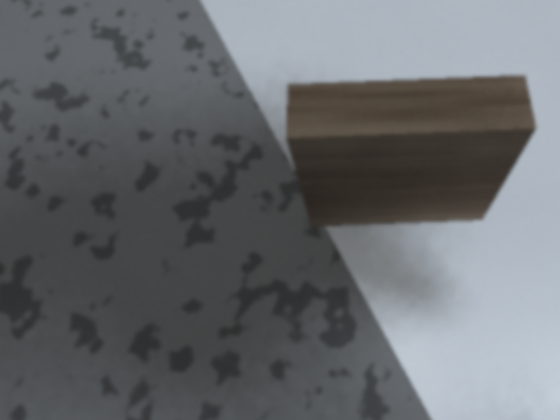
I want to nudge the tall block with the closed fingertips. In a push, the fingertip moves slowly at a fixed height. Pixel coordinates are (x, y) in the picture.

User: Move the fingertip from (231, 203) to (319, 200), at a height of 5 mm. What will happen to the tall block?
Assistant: It slides along with almost no turn.
